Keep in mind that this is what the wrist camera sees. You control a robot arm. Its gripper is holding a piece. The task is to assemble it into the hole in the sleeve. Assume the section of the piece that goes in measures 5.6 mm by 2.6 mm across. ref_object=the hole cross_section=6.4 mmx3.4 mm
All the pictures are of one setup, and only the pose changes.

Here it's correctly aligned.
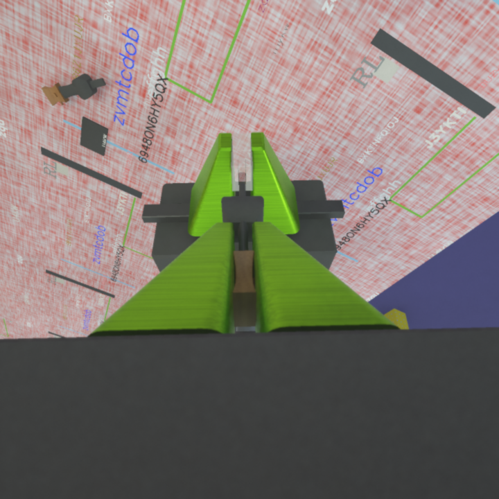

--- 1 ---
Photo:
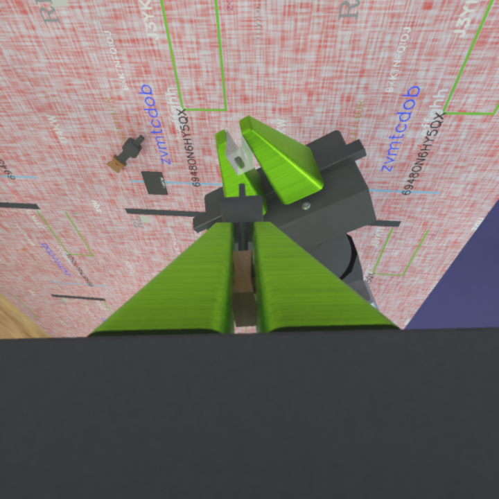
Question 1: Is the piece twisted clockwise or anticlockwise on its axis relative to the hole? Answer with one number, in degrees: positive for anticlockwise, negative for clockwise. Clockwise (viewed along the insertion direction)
-24
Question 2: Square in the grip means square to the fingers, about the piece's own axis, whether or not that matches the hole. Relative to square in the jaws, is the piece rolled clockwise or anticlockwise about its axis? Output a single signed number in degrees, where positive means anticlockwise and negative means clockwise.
3
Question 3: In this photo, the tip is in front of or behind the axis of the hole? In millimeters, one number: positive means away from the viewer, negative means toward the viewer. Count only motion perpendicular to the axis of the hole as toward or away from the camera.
-3
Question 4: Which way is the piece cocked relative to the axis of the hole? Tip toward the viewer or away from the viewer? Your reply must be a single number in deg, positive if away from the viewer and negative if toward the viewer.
0
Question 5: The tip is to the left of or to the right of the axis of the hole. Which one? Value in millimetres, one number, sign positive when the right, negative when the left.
1

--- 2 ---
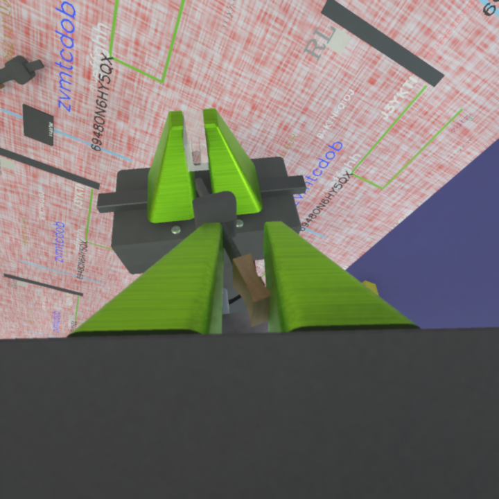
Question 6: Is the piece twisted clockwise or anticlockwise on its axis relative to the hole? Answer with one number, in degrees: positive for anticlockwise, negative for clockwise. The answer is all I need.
0
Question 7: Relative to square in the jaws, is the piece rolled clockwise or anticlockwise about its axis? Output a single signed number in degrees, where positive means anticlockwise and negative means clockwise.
-2
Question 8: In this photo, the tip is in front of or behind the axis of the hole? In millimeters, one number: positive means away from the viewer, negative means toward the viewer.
4
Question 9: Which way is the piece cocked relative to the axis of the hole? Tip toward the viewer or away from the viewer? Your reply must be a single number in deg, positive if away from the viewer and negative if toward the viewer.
-5
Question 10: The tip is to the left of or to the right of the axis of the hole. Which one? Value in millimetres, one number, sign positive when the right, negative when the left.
0

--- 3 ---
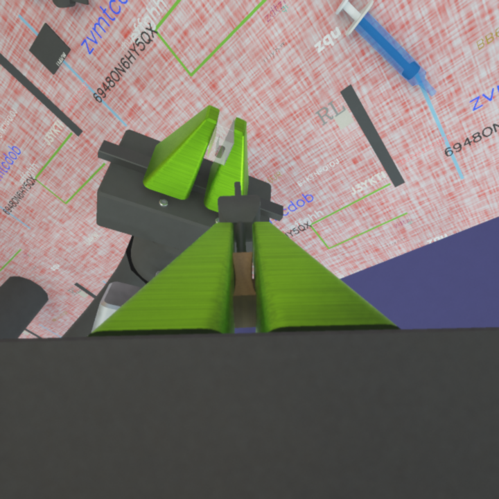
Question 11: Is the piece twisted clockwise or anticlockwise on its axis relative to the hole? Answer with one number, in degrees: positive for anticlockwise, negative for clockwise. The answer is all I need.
25
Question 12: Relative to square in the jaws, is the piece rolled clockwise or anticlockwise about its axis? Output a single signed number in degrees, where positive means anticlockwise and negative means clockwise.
0
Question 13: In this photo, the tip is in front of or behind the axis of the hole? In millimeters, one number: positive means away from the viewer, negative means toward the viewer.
0
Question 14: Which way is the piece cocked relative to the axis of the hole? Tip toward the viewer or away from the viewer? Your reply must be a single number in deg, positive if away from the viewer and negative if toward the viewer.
-1
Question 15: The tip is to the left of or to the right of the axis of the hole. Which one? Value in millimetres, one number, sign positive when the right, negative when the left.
8
